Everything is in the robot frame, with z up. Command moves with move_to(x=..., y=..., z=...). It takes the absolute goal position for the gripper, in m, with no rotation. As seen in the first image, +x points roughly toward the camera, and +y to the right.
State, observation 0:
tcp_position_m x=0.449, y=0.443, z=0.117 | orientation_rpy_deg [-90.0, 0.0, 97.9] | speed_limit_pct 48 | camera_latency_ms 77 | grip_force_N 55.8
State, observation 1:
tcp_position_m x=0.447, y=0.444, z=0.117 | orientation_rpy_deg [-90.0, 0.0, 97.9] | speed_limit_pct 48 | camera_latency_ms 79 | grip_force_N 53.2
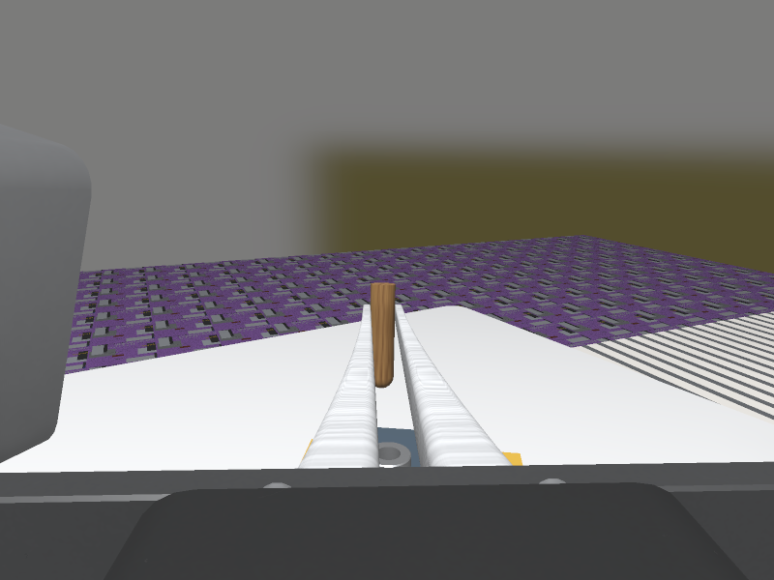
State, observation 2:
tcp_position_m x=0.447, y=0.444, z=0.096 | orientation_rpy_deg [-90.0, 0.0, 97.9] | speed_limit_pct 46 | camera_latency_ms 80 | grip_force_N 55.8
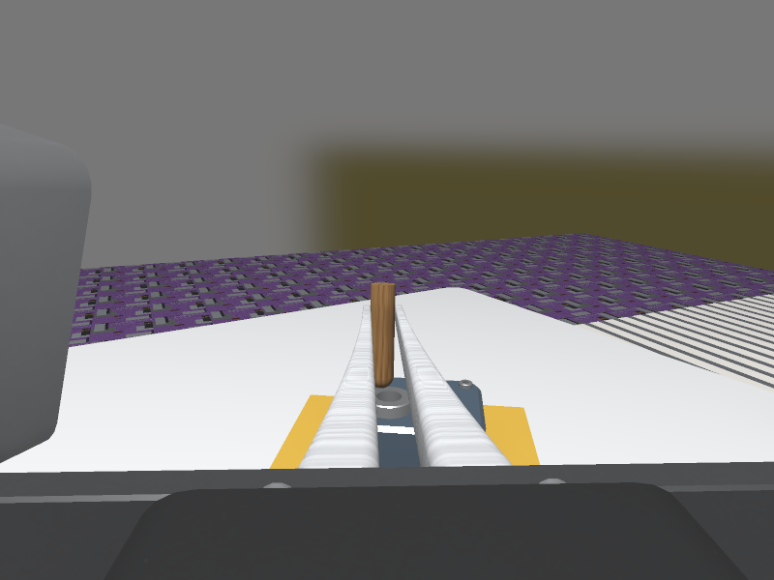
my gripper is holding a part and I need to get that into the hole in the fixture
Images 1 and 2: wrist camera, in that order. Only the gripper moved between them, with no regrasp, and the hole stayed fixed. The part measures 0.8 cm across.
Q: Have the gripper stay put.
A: move_to(x=0.447, y=0.444, z=0.096)

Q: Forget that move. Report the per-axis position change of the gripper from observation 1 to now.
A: x=0.000, y=0.000, z=-0.021
